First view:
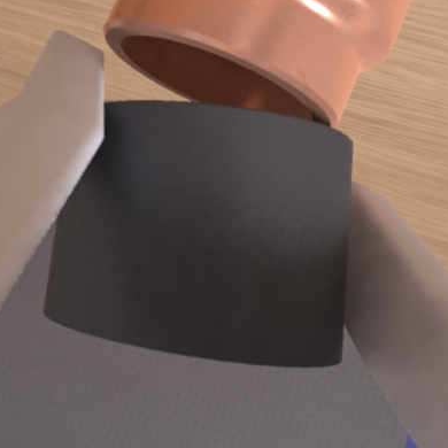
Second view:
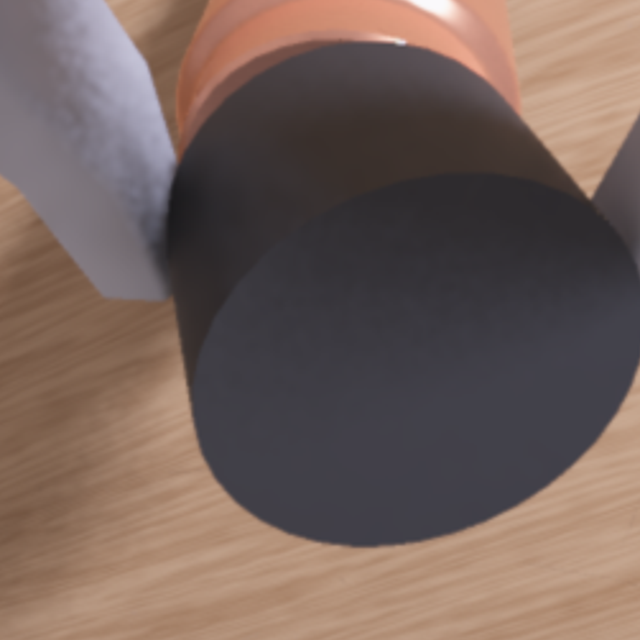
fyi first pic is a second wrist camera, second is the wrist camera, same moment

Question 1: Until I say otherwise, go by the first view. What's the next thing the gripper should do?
Tilt the held component's back end 17° left, pivoting on its leading end. Move the held component 2 mm left and 1 mm to the near side. Then push it straight on.
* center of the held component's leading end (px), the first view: (207, 132)
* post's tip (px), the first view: (212, 84)
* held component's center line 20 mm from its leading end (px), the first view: (194, 256)
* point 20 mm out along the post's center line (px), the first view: (163, 195)
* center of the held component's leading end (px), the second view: (355, 218)
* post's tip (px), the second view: (338, 180)
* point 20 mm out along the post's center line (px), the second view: (326, 285)
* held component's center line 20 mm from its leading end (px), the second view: (399, 316)
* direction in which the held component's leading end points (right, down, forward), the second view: [-0.29, -0.66, 0.69]
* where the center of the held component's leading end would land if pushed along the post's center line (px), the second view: (358, 181)
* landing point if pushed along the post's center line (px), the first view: (225, 90)
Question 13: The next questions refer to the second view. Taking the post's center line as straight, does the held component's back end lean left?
no
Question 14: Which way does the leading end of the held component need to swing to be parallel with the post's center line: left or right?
right
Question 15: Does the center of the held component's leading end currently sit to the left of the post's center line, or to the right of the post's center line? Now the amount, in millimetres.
right, 2 mm
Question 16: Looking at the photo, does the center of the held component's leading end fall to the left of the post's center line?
no
